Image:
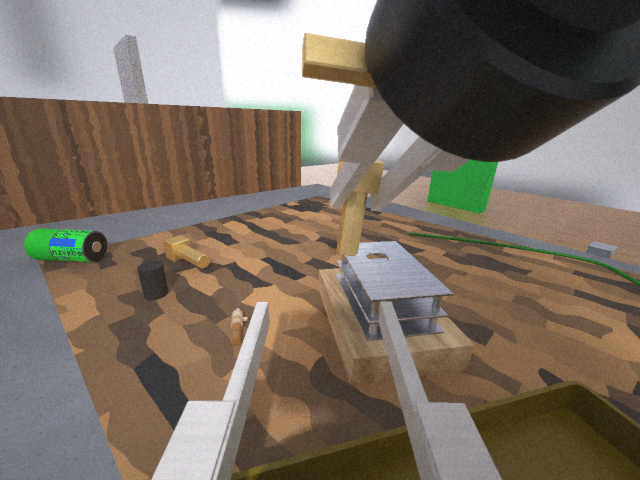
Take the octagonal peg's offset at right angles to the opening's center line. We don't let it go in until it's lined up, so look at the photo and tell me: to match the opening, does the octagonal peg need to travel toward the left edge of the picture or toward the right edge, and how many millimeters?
Toward the right edge, 21.7 mm

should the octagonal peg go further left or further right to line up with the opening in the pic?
further right

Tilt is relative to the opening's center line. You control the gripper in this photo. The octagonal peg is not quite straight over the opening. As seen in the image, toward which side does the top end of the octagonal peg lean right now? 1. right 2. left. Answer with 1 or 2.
1

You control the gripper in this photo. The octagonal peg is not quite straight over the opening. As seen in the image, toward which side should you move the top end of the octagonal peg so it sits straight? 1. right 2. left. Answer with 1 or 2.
2

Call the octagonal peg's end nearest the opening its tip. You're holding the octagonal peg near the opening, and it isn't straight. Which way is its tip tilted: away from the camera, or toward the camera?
toward

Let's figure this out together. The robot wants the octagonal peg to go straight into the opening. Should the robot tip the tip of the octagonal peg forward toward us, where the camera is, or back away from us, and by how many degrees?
Back away from us, 4 degrees.

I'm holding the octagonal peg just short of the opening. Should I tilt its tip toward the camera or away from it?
Away from the camera.

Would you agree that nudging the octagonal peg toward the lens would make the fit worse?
Yes
